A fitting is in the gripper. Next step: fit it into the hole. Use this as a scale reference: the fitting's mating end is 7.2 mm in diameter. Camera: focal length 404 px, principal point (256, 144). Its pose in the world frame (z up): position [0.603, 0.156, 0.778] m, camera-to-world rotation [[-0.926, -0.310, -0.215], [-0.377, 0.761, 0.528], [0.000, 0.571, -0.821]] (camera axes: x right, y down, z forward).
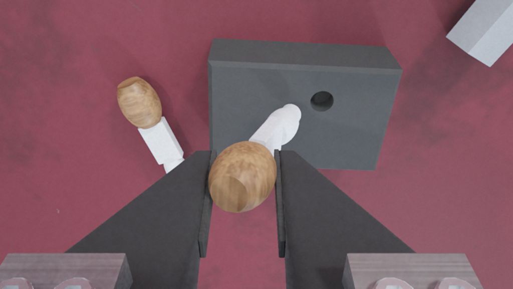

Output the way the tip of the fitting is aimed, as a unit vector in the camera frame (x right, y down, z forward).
[0.30, -0.36, 0.88]
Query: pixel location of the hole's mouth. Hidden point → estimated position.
(321, 101)
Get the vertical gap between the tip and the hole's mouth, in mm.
3.6 mm
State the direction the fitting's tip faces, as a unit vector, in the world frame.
[-0.36, 0.08, -0.93]
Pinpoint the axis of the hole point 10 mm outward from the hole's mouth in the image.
(326, 116)
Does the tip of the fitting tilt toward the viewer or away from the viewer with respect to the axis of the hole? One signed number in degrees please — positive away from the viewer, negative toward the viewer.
16
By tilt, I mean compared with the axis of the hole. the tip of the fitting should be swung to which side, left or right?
left
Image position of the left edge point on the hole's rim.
(310, 104)
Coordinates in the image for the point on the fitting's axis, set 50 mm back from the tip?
(244, 174)
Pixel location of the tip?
(291, 112)
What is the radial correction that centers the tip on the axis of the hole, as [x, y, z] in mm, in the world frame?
[-9.0, -6.2, 0.0]
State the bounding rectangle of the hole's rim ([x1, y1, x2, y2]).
[310, 91, 333, 111]
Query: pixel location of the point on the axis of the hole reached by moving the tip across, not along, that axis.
(323, 106)
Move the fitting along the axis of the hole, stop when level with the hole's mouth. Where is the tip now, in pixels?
(291, 107)
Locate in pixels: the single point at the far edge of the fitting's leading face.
(292, 119)
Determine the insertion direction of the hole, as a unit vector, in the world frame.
[0.00, 0.00, -1.00]
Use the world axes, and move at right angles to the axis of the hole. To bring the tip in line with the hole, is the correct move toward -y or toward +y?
-y
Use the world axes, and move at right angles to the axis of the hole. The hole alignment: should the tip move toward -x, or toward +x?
-x
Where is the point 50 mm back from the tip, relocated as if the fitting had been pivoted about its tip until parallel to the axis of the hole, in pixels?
(306, 215)
